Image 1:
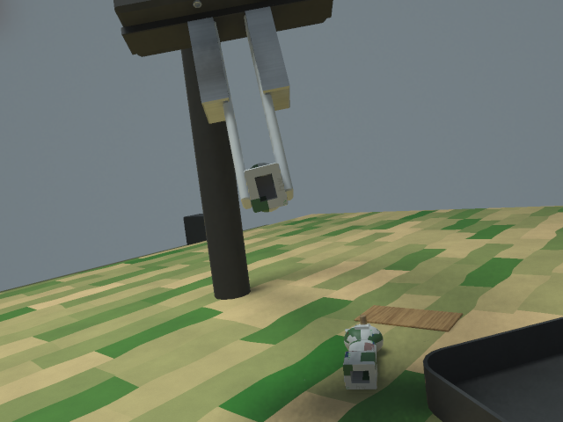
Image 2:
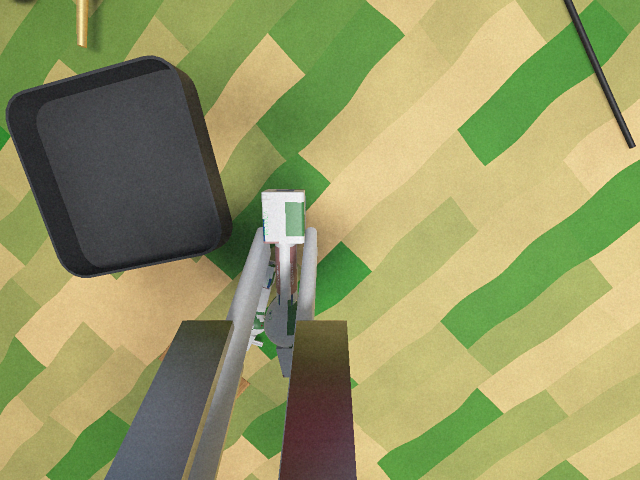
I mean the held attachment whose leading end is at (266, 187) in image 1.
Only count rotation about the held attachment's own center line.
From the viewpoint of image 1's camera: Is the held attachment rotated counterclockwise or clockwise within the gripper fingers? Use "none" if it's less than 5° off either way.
none
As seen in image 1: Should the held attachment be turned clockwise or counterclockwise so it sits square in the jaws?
Clockwise
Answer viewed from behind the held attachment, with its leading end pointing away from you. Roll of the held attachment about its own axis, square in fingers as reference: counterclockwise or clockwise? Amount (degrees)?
2° clockwise
